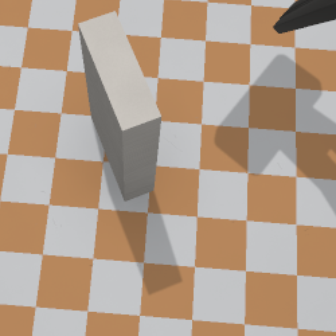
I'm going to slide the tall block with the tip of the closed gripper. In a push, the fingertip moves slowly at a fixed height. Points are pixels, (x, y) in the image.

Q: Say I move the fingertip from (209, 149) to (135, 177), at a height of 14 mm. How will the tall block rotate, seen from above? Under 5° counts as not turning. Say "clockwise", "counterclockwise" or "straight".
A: clockwise

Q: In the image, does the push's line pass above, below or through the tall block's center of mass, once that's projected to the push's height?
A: Below it

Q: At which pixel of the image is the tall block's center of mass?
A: (120, 117)

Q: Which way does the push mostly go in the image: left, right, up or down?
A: left
